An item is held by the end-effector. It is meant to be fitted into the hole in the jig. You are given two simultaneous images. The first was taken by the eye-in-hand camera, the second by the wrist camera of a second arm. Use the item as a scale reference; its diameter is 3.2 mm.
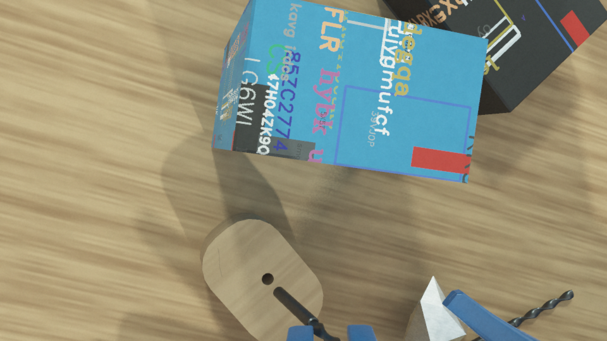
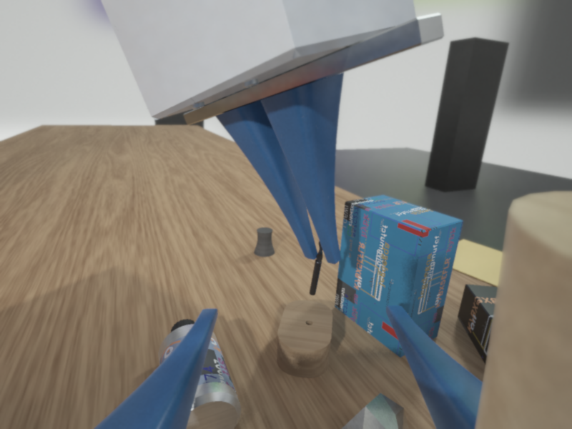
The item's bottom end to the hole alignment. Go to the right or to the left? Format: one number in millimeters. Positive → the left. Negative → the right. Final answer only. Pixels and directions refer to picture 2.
+0.5

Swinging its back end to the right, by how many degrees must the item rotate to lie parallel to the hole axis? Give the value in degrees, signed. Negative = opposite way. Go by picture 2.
-5

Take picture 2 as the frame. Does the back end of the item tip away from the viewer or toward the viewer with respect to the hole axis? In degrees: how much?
14 deg toward

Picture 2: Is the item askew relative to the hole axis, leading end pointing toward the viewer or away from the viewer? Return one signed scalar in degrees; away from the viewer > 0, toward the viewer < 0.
+14
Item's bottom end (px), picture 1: (278, 291)
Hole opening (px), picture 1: (267, 279)
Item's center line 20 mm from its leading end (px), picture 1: (310, 321)
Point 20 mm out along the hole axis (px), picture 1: (279, 296)
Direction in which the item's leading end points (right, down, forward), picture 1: [-0.43, -0.16, 0.89]
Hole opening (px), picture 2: (309, 322)
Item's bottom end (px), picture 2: (312, 293)
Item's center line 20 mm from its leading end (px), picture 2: (318, 263)
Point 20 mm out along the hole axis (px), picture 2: (311, 289)
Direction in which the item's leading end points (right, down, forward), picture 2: [-0.09, 0.83, 0.54]
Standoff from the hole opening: 17.3 mm
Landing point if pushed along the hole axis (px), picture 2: (310, 322)
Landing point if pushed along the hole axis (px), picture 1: (268, 276)
